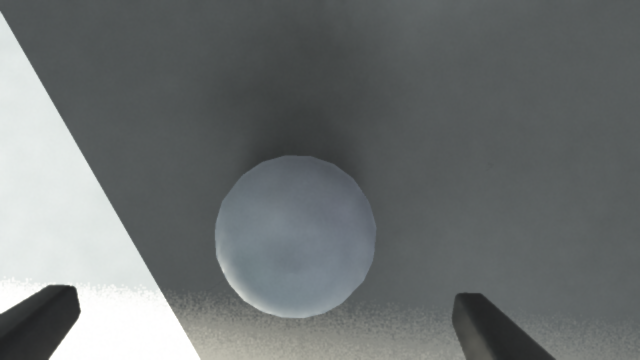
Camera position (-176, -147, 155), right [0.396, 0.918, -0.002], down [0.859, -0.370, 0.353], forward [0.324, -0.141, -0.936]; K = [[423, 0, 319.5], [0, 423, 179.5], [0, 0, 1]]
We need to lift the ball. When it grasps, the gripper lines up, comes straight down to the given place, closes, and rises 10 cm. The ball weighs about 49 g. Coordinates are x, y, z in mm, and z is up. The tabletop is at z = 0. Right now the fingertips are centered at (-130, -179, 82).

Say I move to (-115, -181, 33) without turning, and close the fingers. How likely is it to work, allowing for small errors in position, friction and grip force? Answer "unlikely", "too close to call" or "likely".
likely
